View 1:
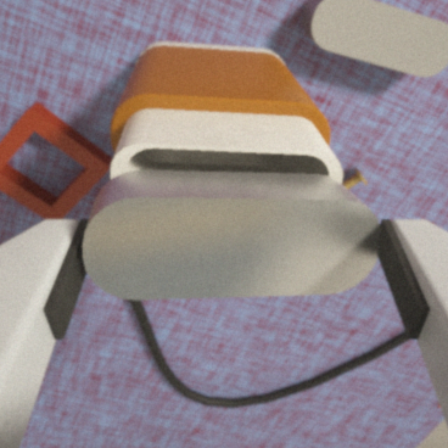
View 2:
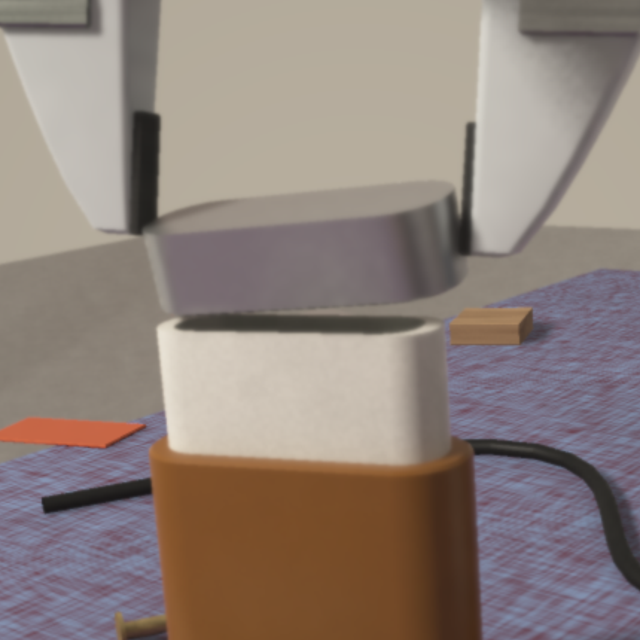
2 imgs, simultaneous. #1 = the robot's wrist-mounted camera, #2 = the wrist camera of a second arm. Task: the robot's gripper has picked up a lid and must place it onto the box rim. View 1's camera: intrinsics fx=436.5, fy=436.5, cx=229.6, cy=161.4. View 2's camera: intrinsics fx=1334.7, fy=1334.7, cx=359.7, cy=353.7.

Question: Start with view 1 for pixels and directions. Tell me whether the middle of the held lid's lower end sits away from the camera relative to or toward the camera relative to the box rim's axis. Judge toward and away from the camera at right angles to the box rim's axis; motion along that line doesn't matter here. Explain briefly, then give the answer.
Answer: View 1: leading end at (228, 216), box rim at (229, 179)
View 2: leading end at (310, 289), box rim at (296, 324)
Let g be the gap along the axis, d the offset away from view 1's camera, and s the offset to the right in view 1
s ≈ -1.4 mm
In view 1 it looks 7.3 mm out along the axis: 0.49 g + 0.87 d + 0.01 s = 7.3
In view 2 it looks 5.3 mm out along the axis: 0.98 g + 0.19 d + 0.04 s = 5.3
Solving: g = 4.3 mm, d = 6.0 mm
So: Away
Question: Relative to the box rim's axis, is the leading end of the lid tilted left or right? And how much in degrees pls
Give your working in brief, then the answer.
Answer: Leading end at (228, 216)
10 mm back along its center line: (236, 239)
If it were straight, that would be at (232, 246)
The difference has a component of 5.6 px right
At about 5.54 px/mm, that's 5.6 / 5.54 = 1.0 mm
Its back end leans asin(1.0 / 10) = 6° that way, so its leading end points left
So: Left, 6°
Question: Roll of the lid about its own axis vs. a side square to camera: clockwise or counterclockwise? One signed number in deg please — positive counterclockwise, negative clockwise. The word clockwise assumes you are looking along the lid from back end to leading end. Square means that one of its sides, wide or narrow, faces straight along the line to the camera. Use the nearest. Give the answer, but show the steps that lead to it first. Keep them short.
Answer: Across its leading end, its midline runs from (94, 215) to (348, 216)
Square to the camera, that would run from (106, 262) to (346, 170)
So it's rolled about 23° clockwise
So: -23
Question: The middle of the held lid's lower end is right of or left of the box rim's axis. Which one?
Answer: Left
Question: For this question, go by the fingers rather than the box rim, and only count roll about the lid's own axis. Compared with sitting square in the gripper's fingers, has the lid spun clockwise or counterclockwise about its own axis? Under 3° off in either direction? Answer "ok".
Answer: Clockwise
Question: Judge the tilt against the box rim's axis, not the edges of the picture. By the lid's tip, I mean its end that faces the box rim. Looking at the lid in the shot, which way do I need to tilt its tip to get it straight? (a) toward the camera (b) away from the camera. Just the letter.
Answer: a
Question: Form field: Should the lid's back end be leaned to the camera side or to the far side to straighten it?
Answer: The back end should be leaned 8° to the far side.
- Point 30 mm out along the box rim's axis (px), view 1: (246, 280)
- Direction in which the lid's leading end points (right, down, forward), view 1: [-0.16, -0.31, 0.94]
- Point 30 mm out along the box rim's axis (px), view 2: (281, 130)
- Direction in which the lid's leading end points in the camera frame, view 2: [0.19, 0.92, 0.33]
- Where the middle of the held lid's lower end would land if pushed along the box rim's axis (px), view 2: (312, 316)
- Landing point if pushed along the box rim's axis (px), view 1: (226, 204)
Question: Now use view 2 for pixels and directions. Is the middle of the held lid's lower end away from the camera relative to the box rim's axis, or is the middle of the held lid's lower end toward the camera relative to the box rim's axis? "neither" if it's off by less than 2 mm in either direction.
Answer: Away
